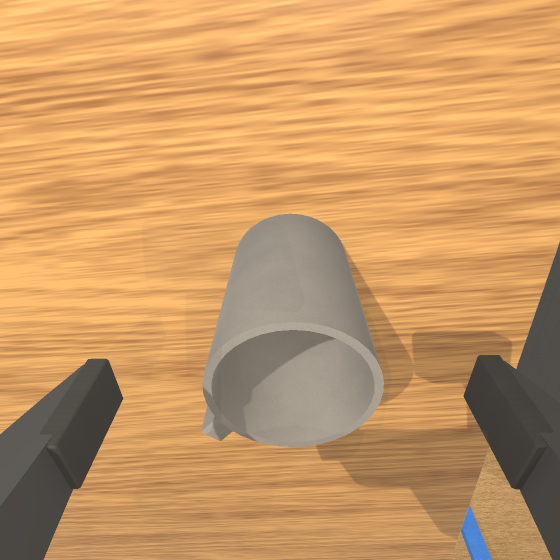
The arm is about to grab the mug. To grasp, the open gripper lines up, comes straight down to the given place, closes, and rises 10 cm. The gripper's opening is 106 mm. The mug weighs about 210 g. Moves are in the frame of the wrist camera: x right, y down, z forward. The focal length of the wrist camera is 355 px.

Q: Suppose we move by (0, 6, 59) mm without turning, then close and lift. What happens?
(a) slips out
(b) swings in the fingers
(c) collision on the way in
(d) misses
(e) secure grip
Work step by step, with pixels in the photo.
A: Open fingertips: (173, 356) and (400, 354)
Their height above the table: 74 mm
Way in: clear.
The fingers overlap it by 27 mm from their tips.
Width at the pads: 69 mm
Once gripped, the pads press on it head-on.
Weight: about 210 g
Center of mass: (283, 315), 6 mm horizontally from the middle of where it's gripped
The pads can hold that.
Answer: e
